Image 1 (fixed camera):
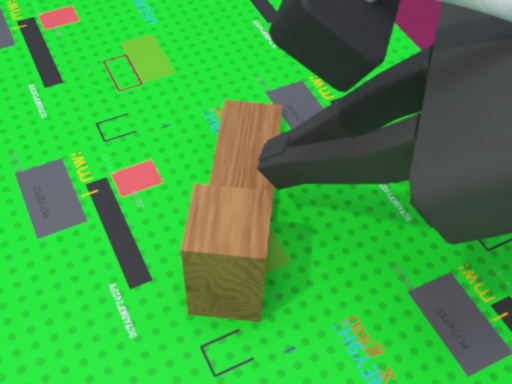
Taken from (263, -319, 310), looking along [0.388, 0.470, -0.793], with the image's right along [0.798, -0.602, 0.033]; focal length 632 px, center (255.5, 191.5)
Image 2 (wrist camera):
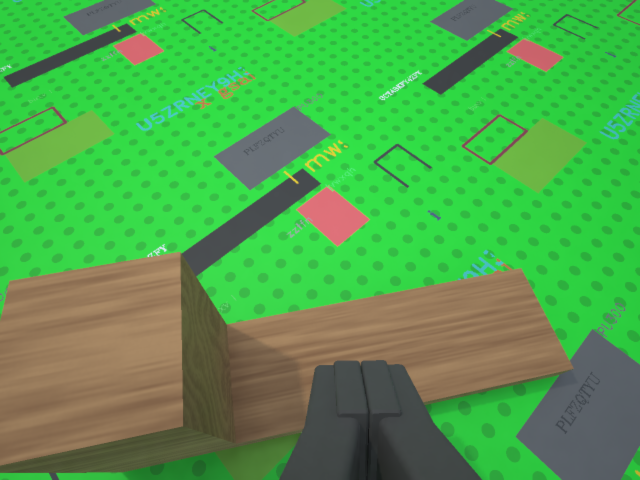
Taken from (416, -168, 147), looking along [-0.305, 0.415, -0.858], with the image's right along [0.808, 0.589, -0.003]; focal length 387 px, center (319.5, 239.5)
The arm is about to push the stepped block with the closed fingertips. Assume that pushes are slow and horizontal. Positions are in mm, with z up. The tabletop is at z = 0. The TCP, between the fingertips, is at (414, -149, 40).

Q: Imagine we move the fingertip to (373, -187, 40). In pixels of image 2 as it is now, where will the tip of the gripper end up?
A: (140, 424)

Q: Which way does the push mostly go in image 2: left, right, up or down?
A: left

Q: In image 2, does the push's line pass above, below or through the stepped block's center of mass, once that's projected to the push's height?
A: Below it

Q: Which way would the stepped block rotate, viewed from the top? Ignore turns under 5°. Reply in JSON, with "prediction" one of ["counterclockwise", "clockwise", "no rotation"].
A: {"prediction": "clockwise"}
